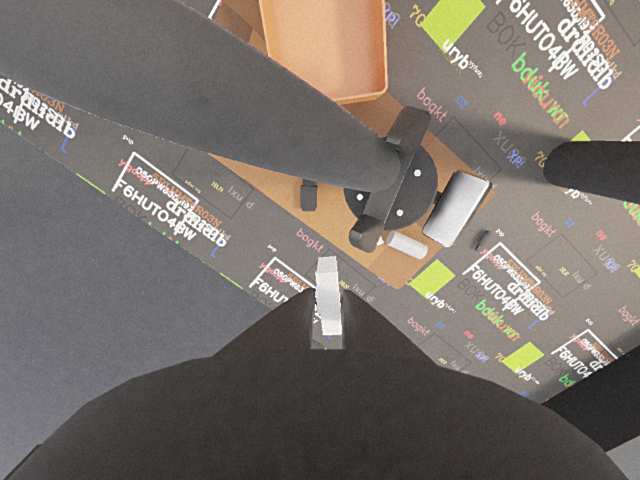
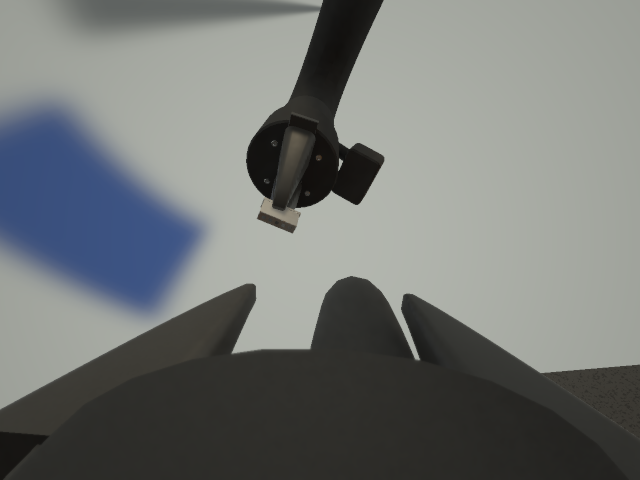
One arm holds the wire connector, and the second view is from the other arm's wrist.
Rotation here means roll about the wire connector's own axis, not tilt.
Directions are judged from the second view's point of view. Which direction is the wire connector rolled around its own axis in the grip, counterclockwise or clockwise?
clockwise

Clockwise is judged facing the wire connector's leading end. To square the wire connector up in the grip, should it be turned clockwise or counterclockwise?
counterclockwise

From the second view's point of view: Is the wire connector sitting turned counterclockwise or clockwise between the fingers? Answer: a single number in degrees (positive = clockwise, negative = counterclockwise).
9

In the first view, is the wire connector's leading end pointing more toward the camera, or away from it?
away

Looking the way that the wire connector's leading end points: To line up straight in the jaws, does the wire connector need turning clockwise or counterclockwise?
clockwise
